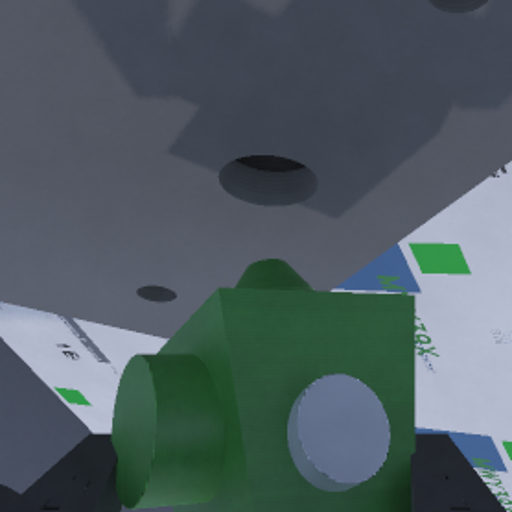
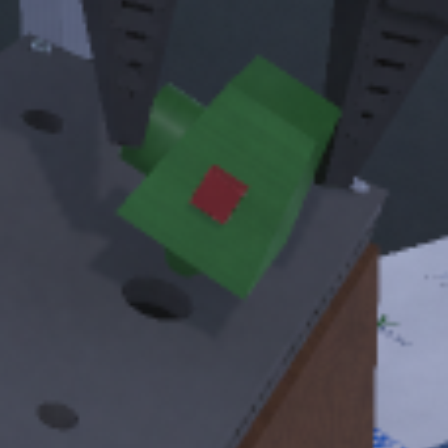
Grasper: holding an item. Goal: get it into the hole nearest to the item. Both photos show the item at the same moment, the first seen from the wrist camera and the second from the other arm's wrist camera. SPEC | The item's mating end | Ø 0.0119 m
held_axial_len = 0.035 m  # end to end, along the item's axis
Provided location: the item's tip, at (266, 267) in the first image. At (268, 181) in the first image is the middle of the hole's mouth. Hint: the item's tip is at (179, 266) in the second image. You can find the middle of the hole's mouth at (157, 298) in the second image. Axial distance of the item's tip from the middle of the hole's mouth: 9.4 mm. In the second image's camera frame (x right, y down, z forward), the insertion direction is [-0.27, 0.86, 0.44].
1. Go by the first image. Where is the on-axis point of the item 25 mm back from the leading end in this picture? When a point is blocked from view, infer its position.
(293, 493)
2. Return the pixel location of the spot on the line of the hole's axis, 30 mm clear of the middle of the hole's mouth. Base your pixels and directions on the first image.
(241, 437)
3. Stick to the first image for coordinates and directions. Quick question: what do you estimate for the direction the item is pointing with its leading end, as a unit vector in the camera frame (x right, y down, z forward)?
[-0.17, -0.81, 0.56]
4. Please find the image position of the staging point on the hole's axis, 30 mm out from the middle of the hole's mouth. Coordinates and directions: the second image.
(210, 143)
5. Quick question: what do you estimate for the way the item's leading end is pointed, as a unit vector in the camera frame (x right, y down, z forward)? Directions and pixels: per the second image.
[-0.47, 0.78, 0.42]
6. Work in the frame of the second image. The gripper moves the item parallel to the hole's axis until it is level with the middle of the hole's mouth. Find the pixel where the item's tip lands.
(163, 313)
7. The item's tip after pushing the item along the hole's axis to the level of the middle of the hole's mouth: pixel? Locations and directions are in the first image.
(273, 198)
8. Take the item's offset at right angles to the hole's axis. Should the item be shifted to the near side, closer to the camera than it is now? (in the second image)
No
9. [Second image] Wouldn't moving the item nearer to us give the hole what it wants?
No
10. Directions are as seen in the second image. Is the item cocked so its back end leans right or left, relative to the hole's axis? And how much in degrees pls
Right, 12°
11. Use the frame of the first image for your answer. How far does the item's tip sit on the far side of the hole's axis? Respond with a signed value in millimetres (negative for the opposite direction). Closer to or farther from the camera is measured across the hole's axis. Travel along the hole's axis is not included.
+4
